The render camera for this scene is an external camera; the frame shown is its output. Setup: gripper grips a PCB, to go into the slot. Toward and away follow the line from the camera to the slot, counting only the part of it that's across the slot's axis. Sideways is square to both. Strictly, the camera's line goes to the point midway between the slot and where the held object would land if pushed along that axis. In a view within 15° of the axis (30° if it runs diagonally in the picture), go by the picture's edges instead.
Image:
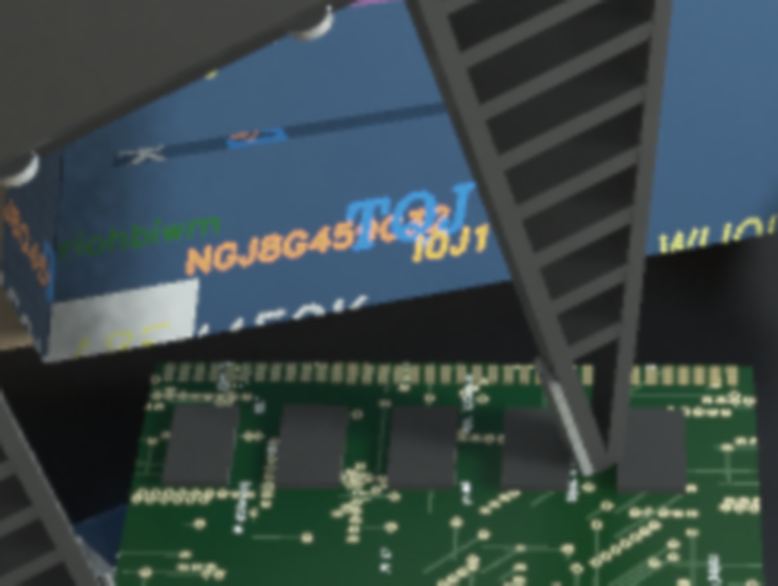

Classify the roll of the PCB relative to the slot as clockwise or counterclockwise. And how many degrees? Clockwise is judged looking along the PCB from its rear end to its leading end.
10° counterclockwise
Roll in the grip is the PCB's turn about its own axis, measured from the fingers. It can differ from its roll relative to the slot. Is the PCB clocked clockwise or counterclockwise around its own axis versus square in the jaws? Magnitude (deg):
16° clockwise
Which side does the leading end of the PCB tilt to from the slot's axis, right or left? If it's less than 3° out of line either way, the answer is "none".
Right
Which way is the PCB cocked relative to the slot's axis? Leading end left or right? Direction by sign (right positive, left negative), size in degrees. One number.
+23
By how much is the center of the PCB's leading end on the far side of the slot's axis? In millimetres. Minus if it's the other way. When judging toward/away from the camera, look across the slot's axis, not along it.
+17
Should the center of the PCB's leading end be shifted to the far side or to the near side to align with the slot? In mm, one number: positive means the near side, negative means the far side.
+17
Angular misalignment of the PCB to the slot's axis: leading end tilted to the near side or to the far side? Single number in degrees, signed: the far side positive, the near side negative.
+17
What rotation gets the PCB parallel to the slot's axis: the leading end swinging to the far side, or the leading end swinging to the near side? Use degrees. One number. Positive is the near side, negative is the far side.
+17
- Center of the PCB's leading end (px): [449, 368]
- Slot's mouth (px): [383, 117]
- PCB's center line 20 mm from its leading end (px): [441, 469]
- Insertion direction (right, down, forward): [-0.32, -0.50, 0.81]
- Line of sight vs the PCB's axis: 39°
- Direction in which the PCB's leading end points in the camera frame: [0.17, -0.49, 0.85]
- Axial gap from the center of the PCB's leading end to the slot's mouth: 27 mm
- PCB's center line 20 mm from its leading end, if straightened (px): [518, 469]
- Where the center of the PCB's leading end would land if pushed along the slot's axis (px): [362, 242]
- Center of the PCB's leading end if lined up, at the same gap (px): [473, 240]
